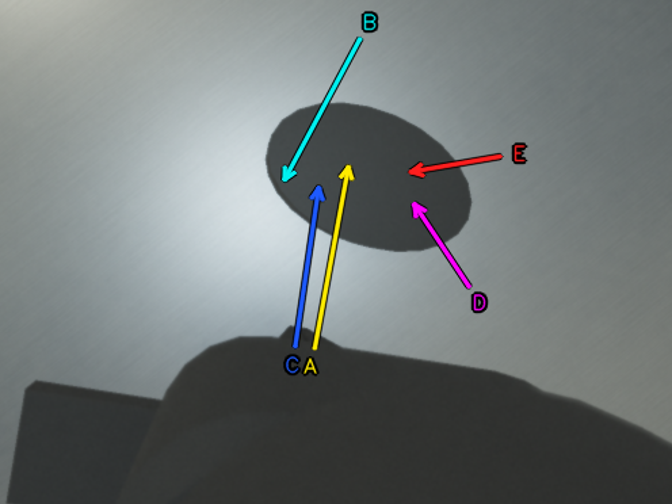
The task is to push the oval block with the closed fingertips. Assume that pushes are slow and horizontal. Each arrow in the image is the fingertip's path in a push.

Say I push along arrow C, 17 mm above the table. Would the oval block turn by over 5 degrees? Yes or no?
Yes
